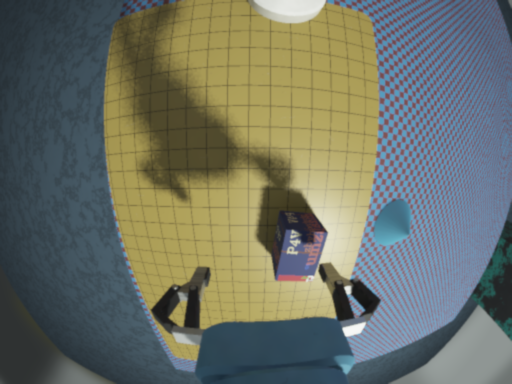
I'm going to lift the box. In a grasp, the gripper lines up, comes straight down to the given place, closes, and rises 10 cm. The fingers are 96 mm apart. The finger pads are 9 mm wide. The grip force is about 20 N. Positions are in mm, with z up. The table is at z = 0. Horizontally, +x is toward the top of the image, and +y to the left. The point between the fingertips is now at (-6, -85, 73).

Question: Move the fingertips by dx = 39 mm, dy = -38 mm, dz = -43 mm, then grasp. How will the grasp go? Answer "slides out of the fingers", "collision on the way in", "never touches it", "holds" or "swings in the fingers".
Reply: never touches it

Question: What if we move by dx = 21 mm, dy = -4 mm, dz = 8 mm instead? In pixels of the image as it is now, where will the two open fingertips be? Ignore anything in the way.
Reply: (210, 256) and (330, 252)

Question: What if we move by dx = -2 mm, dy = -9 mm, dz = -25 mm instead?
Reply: (223, 256) and (319, 253)
